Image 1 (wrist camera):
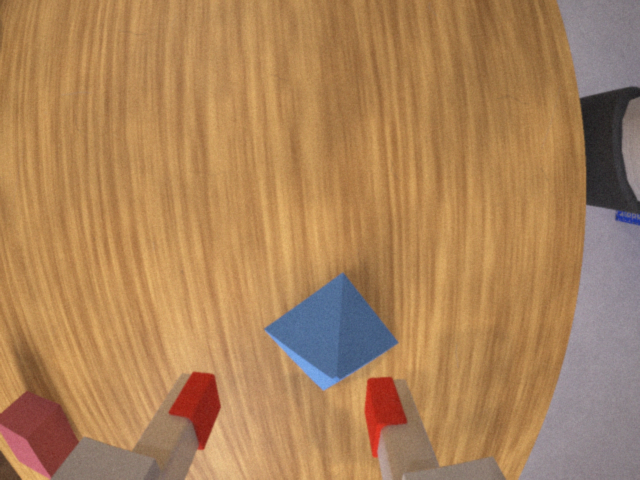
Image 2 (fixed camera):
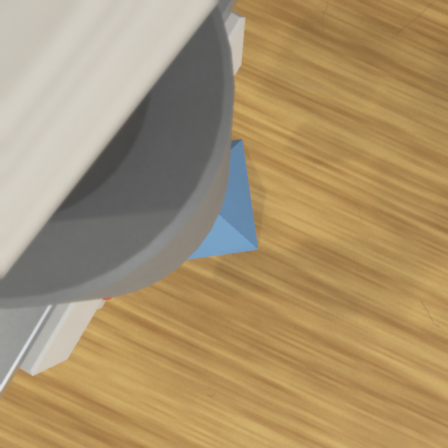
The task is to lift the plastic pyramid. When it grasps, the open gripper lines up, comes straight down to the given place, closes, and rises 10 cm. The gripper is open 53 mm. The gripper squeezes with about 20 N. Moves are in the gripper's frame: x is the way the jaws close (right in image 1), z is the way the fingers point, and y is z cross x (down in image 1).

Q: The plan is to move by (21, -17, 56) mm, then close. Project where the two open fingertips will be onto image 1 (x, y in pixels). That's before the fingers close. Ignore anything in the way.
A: (287, 296) and (394, 295)

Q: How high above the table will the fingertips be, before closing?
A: 7 mm

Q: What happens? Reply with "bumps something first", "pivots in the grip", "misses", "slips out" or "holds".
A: slips out

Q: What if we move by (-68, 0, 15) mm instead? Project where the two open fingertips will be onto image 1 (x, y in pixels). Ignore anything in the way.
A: (96, 350) and (194, 365)

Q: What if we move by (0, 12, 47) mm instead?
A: (247, 354) and (352, 355)
